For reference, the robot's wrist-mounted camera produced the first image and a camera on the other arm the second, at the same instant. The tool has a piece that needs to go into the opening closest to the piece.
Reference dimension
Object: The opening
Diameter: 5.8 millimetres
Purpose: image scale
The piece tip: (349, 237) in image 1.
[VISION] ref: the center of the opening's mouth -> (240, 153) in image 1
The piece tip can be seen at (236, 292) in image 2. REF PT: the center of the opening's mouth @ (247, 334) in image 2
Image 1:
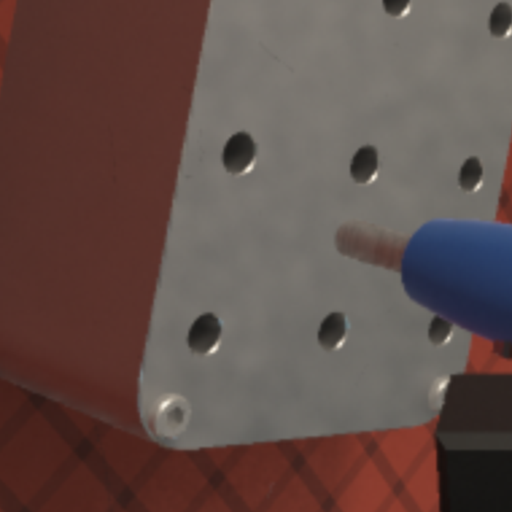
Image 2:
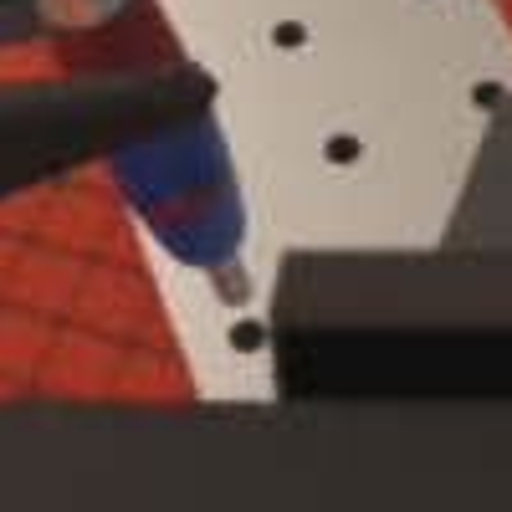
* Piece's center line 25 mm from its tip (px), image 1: (483, 276)
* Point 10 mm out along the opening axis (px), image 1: (291, 167)
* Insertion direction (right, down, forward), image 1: [-0.82, -0.18, 0.54]
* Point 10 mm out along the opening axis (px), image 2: (237, 301)
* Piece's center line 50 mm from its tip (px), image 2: (128, 76)
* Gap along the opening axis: 23.0 mm
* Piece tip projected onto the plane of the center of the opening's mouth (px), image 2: (261, 372)
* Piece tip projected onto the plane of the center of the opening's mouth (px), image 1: (229, 201)

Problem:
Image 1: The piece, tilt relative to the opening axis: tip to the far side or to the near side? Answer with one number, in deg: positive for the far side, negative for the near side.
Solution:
6

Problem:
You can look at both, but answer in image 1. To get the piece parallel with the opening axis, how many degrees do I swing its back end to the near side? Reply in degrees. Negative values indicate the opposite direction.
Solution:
-6

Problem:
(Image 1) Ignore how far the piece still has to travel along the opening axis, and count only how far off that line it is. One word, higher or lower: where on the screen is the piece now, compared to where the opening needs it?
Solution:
lower

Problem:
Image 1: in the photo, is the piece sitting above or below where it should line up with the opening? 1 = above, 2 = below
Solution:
2

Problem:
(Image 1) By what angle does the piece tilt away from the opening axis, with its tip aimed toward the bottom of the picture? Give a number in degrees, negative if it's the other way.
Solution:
0
